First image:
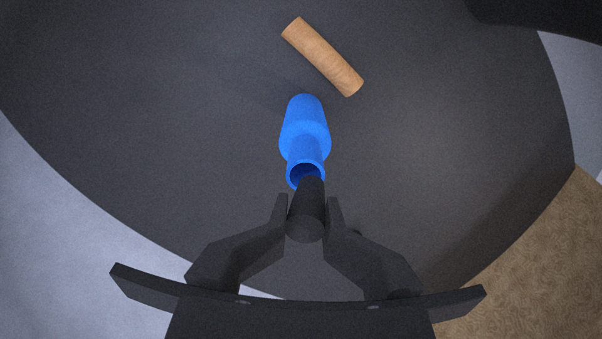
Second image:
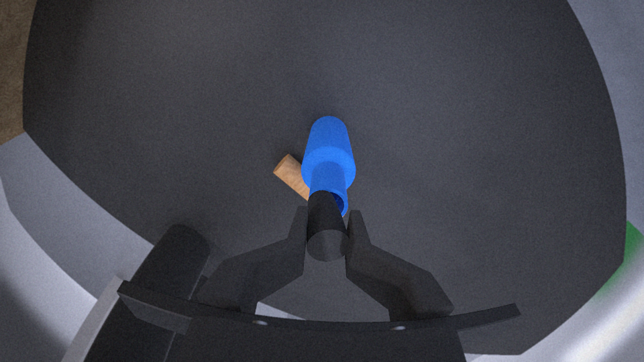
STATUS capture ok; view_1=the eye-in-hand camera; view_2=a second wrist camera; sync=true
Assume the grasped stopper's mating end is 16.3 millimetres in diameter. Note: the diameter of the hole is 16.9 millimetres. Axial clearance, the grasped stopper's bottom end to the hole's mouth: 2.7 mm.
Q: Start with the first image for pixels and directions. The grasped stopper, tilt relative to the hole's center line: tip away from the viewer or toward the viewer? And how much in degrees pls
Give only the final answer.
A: 0 degrees

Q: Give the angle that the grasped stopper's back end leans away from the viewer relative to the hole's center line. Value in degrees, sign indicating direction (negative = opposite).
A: 0

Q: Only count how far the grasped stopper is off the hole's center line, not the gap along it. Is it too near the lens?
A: No

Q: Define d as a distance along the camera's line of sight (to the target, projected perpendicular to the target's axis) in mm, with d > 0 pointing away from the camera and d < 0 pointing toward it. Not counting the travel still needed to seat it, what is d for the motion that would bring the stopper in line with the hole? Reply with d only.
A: -4.2

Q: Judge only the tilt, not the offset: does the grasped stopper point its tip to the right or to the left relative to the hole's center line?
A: right
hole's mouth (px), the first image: (305, 176)
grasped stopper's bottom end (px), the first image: (311, 185)
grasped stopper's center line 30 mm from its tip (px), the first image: (304, 225)
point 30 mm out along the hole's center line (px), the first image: (305, 214)
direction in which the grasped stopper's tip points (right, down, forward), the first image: [0.13, -0.50, 0.85]
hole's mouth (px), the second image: (327, 205)
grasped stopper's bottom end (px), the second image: (321, 202)
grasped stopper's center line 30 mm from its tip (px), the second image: (327, 241)
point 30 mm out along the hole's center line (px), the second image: (327, 245)
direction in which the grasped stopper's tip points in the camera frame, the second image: [-0.09, -0.46, 0.88]
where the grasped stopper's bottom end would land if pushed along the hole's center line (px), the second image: (321, 199)
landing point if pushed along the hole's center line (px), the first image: (311, 182)
